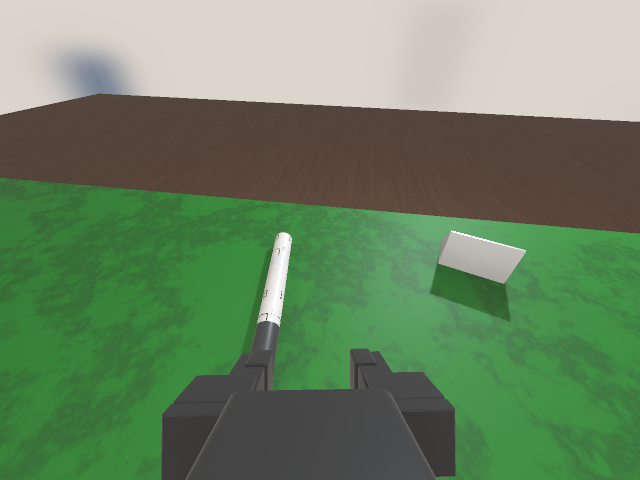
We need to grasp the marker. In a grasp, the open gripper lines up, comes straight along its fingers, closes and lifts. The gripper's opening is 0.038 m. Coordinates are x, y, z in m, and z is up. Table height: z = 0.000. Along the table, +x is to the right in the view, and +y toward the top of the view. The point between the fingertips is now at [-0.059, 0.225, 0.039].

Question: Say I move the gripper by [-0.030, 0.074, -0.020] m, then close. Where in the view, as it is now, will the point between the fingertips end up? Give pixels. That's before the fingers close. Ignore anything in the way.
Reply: [274, 281]

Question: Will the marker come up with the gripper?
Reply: No
